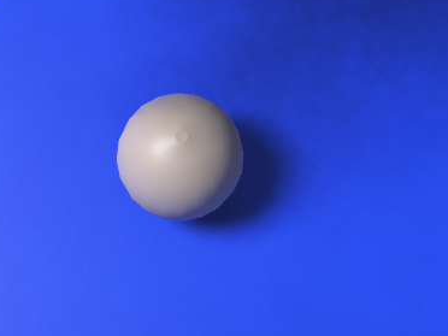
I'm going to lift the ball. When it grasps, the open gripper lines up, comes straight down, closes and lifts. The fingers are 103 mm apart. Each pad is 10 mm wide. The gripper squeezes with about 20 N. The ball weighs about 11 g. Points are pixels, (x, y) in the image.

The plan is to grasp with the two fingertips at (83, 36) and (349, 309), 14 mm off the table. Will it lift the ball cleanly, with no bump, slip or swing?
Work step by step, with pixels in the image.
Way in: clear.
The fingers overlap it by 19 mm from their tips.
Width at the pads: 33 mm
Once gripped, the pads press on it head-on.
Weight: about 11 g
Center of mass: (180, 157), 5 mm horizontally from the middle of where it's gripped
The pads can hold that.
Answer: Yes.
